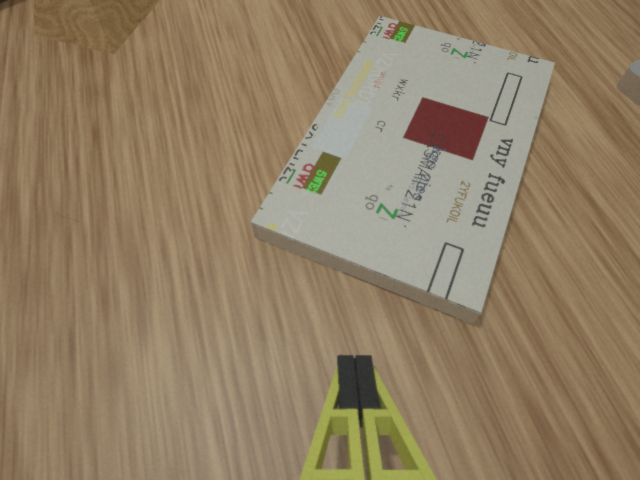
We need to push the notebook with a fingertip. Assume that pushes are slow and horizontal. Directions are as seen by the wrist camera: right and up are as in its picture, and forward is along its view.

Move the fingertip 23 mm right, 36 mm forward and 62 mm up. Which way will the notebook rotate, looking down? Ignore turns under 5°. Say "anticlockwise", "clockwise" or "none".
none

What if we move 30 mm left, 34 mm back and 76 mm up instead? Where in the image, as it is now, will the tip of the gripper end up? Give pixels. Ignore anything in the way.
(245, 99)
